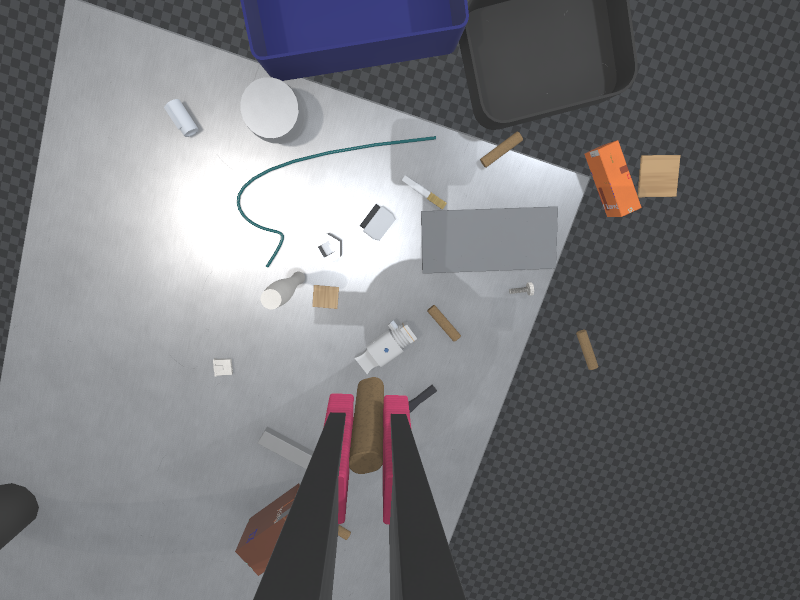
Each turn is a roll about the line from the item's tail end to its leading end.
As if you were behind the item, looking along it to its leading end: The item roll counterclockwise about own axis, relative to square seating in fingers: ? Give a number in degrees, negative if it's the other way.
+18
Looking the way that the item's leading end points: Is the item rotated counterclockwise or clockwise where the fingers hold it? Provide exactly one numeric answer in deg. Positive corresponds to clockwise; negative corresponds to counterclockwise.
-18
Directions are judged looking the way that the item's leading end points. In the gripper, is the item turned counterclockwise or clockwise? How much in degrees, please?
counterclockwise, 18°
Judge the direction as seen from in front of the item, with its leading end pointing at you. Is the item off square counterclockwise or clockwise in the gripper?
clockwise
